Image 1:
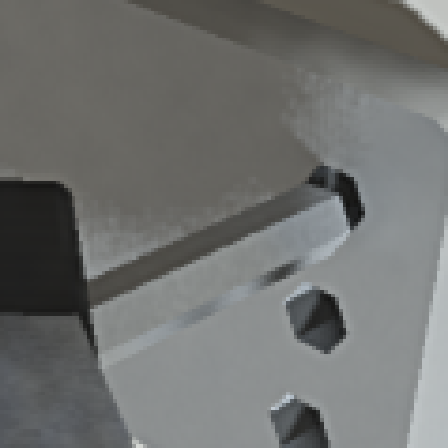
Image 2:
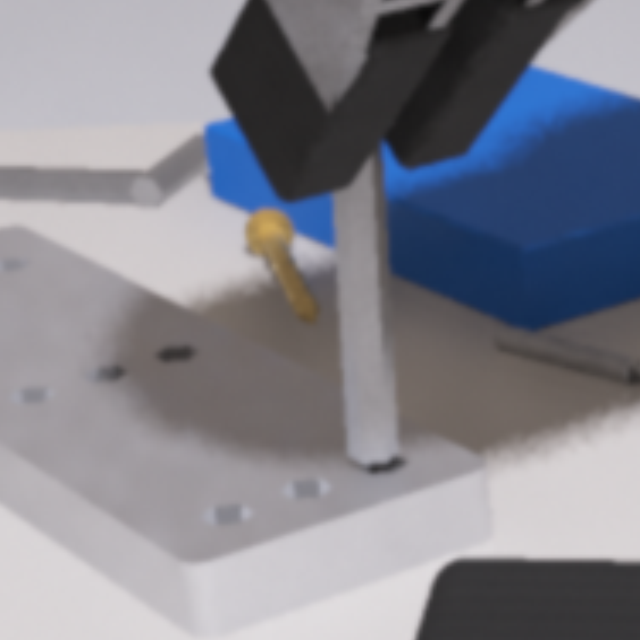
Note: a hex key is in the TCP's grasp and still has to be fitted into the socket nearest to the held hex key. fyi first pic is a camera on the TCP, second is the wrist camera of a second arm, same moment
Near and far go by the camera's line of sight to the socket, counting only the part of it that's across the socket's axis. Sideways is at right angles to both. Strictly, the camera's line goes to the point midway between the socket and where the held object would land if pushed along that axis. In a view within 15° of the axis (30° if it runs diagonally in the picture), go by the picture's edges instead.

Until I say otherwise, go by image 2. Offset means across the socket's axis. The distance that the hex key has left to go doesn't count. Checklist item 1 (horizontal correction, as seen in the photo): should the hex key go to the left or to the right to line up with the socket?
Right
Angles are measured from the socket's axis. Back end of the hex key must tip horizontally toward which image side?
Left
